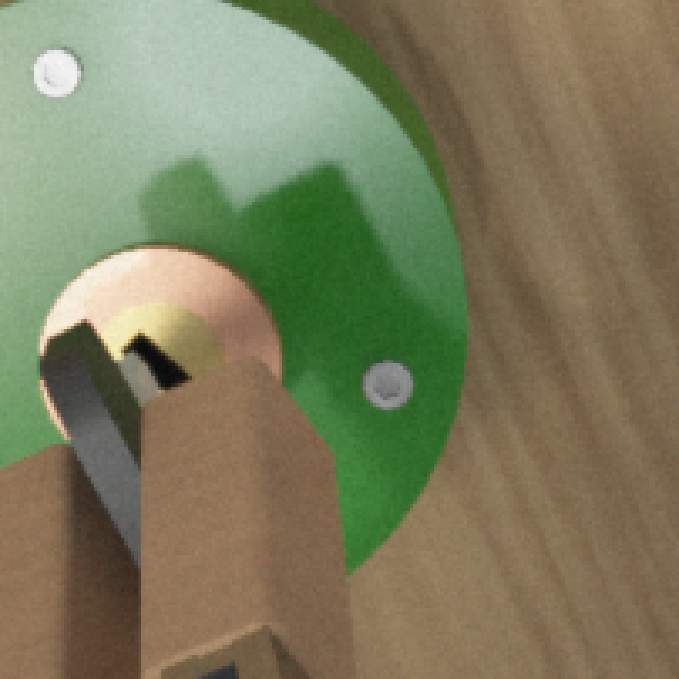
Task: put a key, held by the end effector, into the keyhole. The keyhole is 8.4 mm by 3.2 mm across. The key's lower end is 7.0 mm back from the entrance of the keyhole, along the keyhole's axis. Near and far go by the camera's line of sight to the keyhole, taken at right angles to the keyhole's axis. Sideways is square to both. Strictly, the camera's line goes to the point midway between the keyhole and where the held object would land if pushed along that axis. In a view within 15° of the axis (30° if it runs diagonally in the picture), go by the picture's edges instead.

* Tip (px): (140, 381)
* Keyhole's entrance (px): (159, 368)
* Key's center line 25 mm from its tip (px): (137, 431)
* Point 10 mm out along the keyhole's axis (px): (149, 394)
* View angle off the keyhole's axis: 16°
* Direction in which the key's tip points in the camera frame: [-0.03, -0.17, 0.99]
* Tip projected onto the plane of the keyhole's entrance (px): (148, 363)
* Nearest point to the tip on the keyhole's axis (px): (152, 386)
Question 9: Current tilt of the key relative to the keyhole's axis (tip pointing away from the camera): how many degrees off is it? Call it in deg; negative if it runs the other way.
7
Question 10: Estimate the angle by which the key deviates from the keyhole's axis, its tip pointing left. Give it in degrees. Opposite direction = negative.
3
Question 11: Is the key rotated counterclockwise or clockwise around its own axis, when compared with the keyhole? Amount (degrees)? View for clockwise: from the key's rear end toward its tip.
19° clockwise
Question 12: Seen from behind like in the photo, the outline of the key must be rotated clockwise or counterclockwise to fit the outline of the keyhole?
counterclockwise
